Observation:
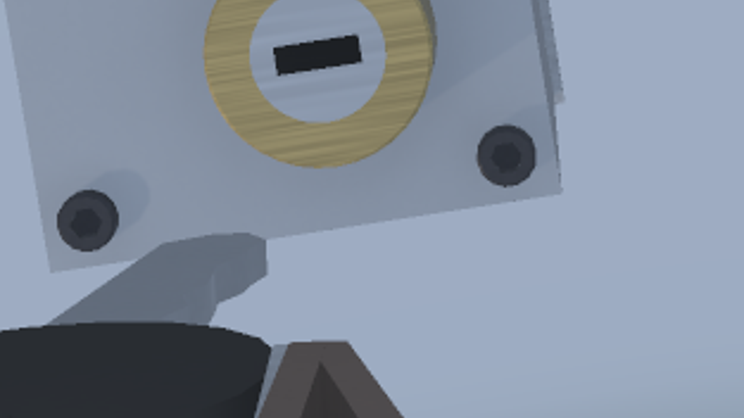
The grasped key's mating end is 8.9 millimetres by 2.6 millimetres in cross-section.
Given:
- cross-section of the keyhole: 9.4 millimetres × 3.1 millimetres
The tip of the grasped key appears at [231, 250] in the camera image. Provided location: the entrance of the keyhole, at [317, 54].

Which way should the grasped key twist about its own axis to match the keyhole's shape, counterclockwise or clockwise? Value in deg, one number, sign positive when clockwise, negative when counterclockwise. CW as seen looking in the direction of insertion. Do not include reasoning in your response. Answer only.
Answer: -5

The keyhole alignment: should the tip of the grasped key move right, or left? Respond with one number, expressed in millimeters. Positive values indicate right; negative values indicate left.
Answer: 0

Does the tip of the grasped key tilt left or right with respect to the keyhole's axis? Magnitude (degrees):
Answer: Right, 6°

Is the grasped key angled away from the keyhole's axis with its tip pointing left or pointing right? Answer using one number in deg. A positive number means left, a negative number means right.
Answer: -6

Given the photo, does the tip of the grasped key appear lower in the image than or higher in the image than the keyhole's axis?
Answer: Lower

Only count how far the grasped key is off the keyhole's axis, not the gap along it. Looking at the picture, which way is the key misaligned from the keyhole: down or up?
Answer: Down

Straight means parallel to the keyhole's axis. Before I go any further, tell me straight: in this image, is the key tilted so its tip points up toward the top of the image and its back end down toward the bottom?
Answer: No

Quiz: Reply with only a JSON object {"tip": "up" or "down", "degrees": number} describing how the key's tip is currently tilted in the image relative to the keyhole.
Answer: {"tip": "down", "degrees": 4}

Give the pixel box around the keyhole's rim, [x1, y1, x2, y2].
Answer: [272, 34, 362, 75]

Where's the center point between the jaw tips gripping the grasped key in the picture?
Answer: [30, 393]

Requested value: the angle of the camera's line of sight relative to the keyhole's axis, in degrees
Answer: 11°

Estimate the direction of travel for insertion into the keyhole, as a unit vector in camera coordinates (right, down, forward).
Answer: [0.02, -0.04, 1.00]

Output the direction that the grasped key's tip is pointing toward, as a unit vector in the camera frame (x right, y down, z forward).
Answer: [0.13, 0.03, 0.99]

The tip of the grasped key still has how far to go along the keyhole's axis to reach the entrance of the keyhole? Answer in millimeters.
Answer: Hard to tell from nearly end-on: about 63 to 87 mm. A side view would settle it.

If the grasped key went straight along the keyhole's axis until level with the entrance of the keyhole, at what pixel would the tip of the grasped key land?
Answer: [319, 84]
